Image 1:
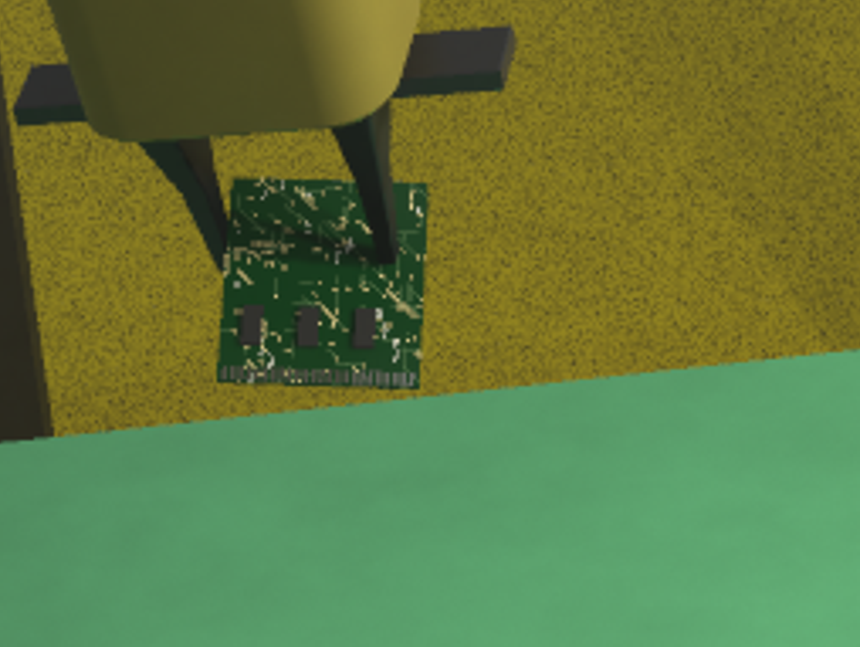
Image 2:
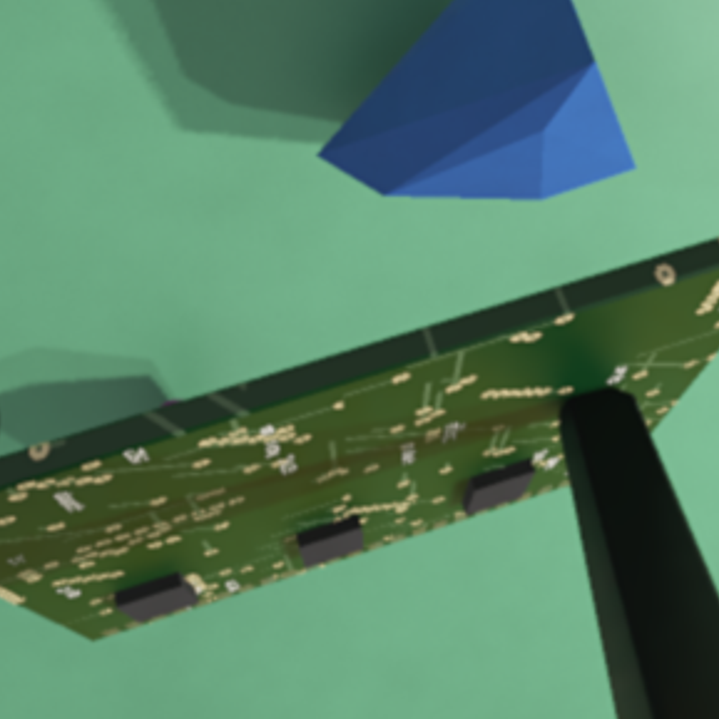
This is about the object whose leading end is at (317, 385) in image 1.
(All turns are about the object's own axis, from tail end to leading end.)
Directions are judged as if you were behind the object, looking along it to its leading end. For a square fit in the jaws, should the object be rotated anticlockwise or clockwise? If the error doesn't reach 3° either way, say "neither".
clockwise
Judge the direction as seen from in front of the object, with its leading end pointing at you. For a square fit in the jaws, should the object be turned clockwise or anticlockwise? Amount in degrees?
anticlockwise, 15.2°
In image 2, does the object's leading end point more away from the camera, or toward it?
away
